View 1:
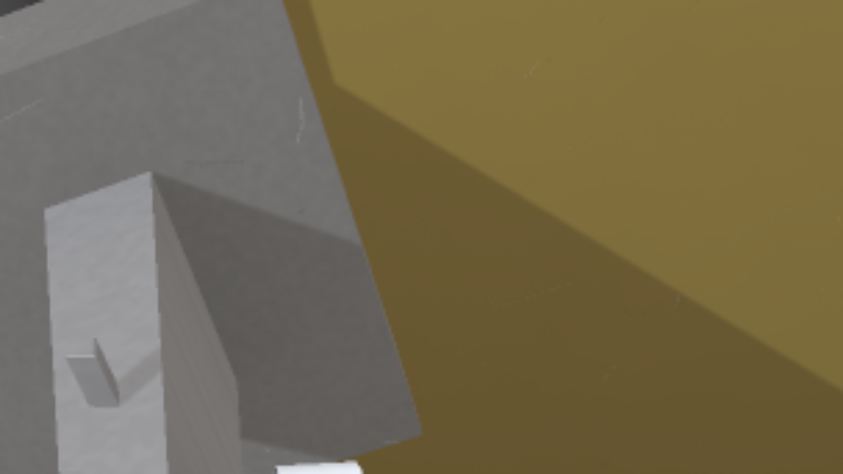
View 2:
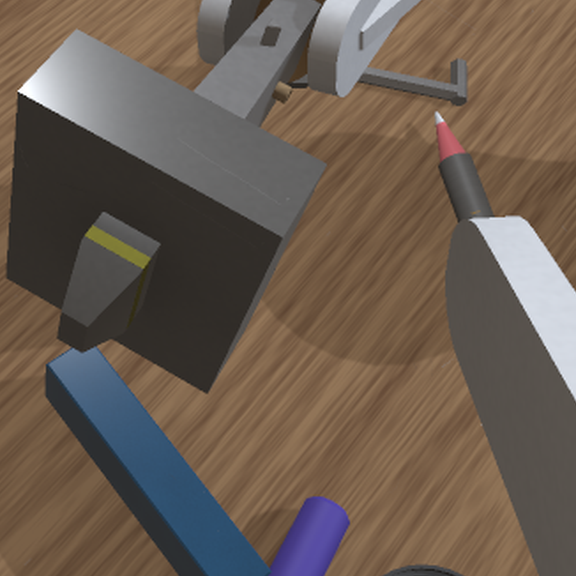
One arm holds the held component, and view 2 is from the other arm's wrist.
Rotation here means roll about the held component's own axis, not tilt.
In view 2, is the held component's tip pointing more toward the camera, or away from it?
toward
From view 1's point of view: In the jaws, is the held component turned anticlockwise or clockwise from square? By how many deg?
18 deg anticlockwise
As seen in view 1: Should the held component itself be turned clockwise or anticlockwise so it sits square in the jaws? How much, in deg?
18 deg clockwise
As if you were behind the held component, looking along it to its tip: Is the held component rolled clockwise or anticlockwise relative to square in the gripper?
anticlockwise
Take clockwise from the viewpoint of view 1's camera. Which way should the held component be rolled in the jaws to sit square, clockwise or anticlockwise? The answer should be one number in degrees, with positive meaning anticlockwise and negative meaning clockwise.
-18
